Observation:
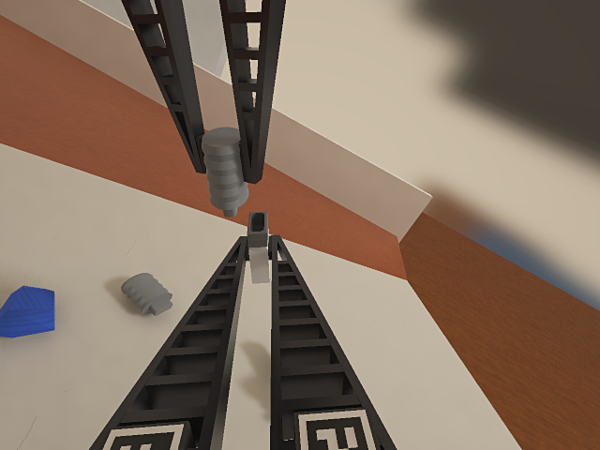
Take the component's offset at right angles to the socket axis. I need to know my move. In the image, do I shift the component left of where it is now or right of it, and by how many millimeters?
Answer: Right of it, 11 mm
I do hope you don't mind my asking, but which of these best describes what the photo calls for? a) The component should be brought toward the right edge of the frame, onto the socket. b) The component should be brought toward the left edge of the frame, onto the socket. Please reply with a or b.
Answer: a
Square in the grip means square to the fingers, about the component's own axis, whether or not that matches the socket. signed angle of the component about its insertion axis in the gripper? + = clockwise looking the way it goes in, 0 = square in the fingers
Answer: -28.3°
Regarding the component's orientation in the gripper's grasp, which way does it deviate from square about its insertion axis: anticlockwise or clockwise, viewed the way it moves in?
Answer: Anticlockwise
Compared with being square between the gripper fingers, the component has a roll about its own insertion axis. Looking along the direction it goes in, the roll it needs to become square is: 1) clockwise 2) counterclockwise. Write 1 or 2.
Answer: 1
